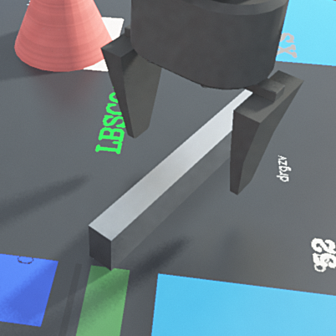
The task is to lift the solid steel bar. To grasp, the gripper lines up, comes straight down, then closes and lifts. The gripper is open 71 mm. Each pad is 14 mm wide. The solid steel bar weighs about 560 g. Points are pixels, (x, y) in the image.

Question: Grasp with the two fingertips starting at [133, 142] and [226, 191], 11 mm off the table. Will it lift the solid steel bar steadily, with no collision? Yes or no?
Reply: Yes
